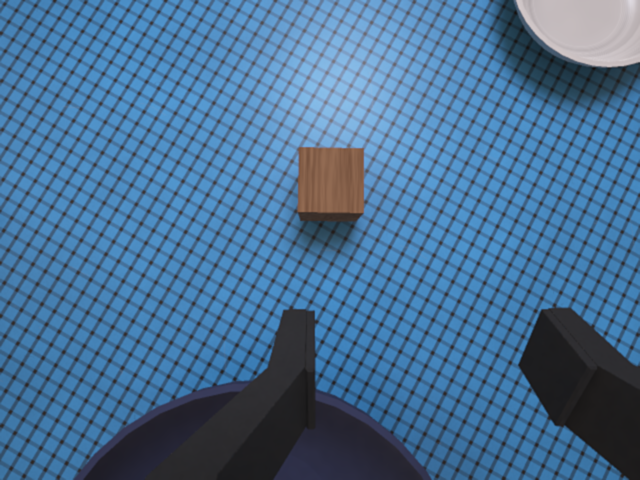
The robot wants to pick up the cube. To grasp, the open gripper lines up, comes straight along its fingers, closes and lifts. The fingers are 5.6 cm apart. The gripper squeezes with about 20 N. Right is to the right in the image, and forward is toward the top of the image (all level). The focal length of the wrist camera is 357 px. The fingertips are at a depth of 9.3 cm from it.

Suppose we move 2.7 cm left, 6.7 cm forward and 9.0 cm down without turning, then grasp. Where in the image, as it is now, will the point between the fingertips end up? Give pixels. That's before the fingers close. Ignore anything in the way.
(316, 175)

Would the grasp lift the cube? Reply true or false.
true
